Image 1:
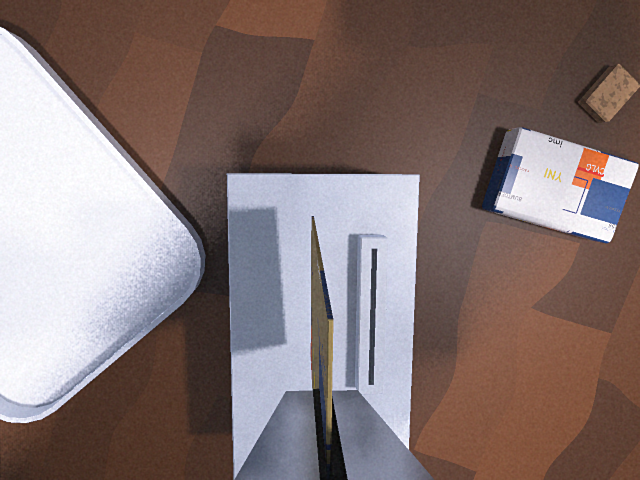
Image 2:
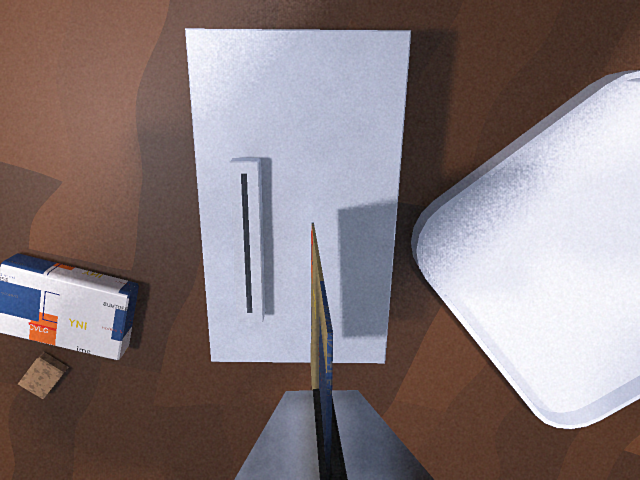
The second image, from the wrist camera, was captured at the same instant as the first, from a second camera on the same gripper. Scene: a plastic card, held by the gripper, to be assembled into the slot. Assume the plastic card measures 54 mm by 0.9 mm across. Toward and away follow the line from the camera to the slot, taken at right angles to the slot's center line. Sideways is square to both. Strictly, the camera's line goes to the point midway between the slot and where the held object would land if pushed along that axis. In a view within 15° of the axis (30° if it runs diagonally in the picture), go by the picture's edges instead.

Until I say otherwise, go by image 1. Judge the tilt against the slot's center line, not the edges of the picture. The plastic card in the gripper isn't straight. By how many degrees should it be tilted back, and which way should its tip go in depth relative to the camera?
5°, tip away from the camera
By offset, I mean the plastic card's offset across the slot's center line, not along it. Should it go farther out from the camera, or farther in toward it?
Farther out from the camera, 23.1 mm.
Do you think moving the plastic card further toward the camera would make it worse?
Yes
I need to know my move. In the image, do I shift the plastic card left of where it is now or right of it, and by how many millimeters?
Right of it, 16.3 mm
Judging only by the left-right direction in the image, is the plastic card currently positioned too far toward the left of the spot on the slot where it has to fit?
Yes
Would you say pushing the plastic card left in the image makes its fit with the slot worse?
Yes
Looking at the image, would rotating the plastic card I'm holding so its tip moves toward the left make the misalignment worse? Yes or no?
No
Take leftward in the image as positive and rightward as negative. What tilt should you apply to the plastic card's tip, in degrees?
4°
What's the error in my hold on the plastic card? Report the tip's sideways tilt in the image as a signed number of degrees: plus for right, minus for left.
4°
